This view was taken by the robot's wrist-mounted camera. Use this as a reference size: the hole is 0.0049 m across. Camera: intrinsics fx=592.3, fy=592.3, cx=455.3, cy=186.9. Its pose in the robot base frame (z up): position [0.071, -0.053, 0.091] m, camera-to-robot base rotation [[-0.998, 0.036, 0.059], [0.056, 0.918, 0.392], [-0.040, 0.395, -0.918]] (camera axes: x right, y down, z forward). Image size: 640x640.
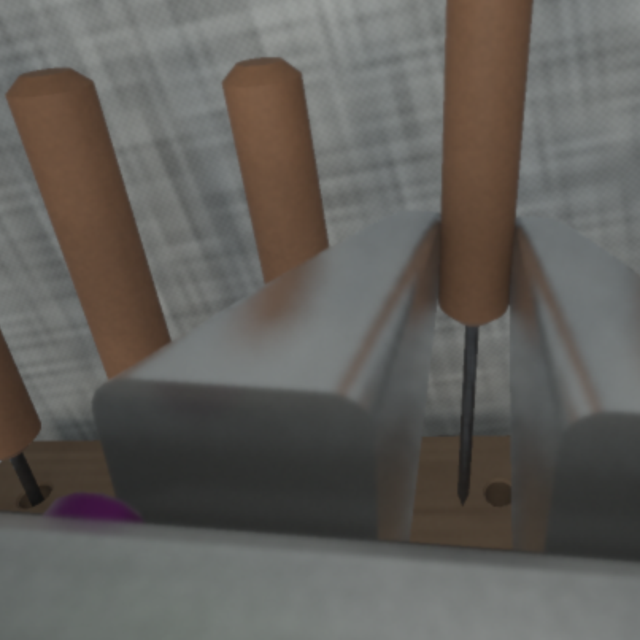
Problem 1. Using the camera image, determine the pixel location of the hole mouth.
(499, 492)
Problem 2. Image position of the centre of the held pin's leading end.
(462, 505)
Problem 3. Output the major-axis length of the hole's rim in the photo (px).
29 px
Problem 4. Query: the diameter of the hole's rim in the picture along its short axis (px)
25 px
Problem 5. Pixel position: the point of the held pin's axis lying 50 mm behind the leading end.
(477, 234)
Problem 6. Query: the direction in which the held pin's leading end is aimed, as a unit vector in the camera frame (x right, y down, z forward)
[-0.03, 0.92, 0.40]
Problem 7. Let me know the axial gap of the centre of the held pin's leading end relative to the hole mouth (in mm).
1.1 mm
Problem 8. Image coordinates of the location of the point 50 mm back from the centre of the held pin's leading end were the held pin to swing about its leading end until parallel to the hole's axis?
(442, 234)
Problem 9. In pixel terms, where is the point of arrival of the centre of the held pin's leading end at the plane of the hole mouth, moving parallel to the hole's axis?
(463, 510)
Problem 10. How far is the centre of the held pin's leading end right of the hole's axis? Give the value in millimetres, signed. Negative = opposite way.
-6.2
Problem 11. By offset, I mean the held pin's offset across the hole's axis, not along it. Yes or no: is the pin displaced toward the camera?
Yes
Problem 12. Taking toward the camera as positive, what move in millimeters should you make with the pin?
-3.1 mm
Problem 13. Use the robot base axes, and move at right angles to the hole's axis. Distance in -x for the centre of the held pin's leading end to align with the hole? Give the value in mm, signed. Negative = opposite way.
6.1
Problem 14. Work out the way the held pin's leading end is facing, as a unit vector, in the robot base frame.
[0.09, 1.00, 0.00]
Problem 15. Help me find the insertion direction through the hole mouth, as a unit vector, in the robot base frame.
[0.00, 1.00, 0.00]
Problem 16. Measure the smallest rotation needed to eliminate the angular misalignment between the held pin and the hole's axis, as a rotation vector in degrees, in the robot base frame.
[0, 0, 5]
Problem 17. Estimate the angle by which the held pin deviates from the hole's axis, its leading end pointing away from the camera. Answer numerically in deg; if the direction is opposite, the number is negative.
0
